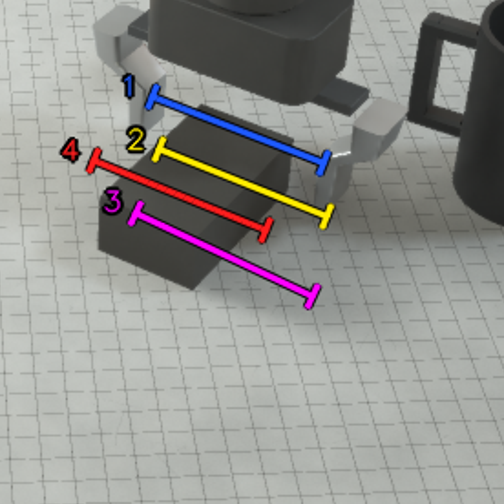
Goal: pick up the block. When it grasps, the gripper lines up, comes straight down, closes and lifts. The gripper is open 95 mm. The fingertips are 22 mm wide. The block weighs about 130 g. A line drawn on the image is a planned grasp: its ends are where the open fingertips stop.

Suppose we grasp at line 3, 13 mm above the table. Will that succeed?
No
